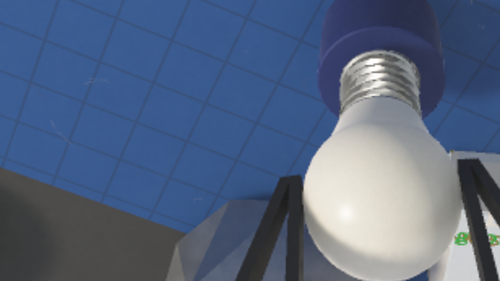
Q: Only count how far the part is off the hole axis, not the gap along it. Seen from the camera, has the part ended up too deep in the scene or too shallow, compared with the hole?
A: Too shallow
